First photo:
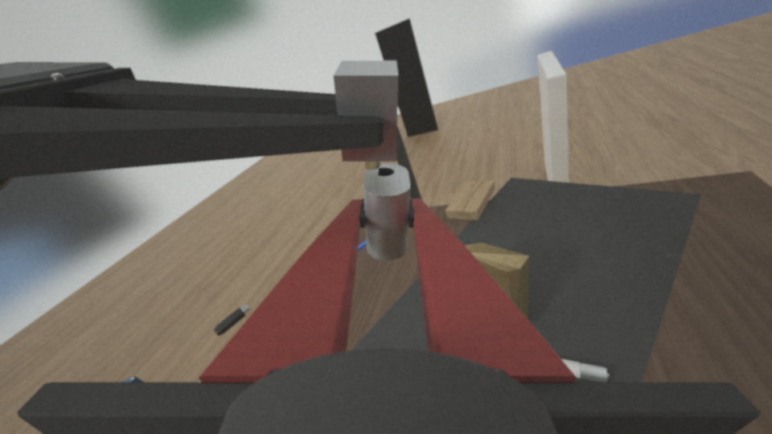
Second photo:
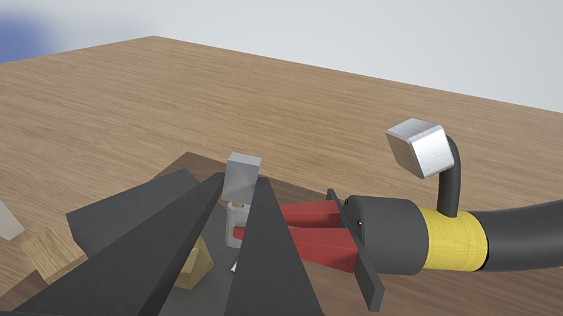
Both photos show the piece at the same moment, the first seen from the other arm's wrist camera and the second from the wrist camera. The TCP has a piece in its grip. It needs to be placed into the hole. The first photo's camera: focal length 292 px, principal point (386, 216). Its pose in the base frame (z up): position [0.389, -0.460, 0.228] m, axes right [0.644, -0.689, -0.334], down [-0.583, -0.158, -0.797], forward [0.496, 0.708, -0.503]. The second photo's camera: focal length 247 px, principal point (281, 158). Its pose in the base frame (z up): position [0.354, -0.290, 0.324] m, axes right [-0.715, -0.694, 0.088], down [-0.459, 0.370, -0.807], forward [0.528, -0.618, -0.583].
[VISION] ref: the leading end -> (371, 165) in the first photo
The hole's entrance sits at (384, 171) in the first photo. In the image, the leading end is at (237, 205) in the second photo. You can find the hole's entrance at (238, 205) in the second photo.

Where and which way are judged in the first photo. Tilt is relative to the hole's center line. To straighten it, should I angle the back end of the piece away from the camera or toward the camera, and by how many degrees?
Away from the camera, 5 degrees

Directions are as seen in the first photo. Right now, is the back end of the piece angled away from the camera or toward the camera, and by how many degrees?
Toward the camera, 5 degrees

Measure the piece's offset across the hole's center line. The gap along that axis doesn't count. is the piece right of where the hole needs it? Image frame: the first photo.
no

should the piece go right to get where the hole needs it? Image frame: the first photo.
yes
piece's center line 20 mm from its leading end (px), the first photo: (369, 117)
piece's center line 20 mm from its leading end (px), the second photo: (241, 180)
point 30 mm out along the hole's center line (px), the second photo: (241, 168)
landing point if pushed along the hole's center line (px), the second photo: (236, 209)
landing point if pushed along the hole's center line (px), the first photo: (371, 171)

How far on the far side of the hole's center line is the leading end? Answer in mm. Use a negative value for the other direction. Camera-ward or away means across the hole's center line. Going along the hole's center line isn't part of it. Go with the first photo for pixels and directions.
0.4
